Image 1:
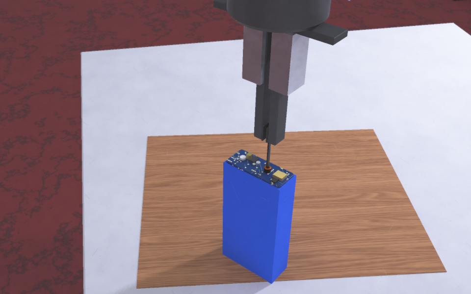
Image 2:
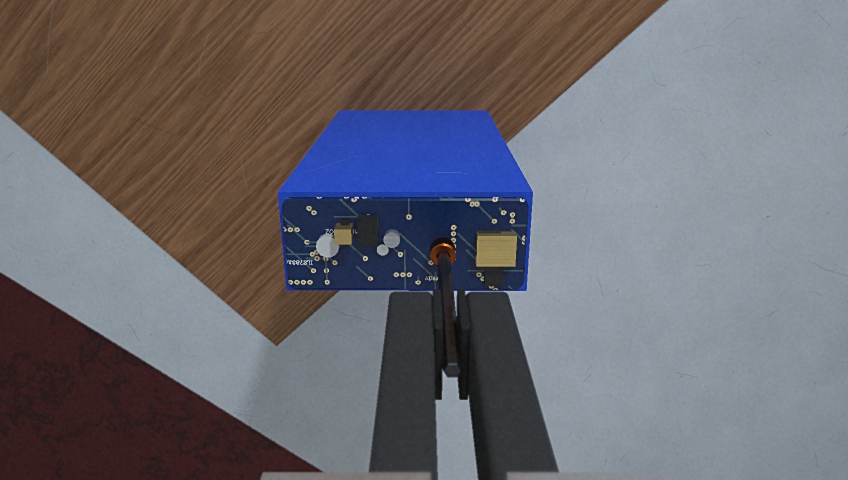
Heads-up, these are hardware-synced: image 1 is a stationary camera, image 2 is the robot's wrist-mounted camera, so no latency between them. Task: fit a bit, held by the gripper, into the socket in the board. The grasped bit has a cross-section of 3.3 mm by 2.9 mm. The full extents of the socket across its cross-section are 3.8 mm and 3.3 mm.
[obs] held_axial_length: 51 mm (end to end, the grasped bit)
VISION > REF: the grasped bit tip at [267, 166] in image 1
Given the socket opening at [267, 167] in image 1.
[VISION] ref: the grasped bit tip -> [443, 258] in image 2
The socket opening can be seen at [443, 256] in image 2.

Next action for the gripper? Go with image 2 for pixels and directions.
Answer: It's lined up and straight, so slide it straight in.
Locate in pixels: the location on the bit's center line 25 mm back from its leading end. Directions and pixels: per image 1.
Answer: [269, 143]
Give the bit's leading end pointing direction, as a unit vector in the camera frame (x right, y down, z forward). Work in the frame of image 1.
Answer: [-0.02, 0.82, 0.58]
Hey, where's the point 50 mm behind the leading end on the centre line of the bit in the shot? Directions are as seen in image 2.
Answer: [452, 367]
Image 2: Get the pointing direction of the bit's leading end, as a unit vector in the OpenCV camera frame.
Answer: [0.00, -0.36, 0.93]
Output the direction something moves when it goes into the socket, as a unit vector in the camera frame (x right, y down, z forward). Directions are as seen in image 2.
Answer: [0.00, -0.36, 0.93]
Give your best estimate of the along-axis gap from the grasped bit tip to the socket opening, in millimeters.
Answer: 1.3 mm
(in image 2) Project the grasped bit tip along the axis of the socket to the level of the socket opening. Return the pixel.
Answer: [443, 256]
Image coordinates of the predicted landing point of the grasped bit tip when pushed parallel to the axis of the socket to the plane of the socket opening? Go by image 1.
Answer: [267, 167]
